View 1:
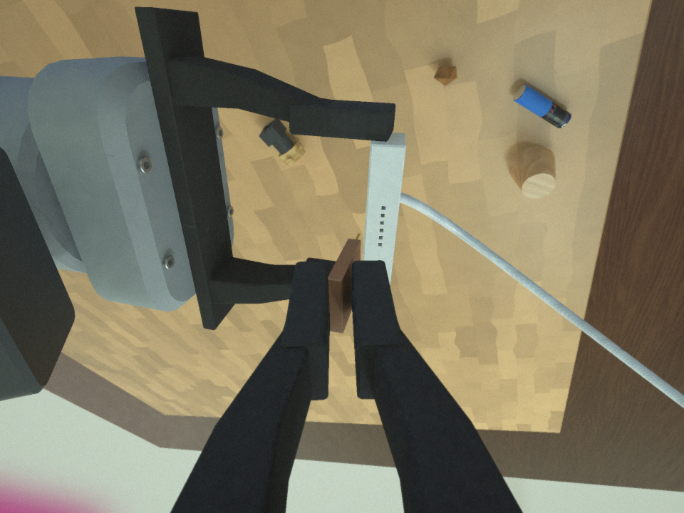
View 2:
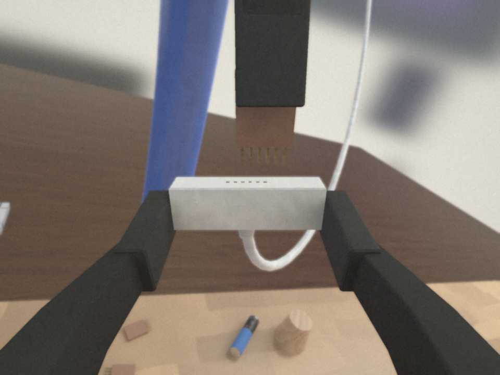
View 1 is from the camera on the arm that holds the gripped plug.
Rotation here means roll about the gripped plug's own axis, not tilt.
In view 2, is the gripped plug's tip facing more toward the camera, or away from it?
Away

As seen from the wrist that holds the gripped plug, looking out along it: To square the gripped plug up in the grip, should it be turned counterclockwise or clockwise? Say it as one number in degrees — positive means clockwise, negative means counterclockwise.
0

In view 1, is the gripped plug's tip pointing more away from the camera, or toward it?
Away
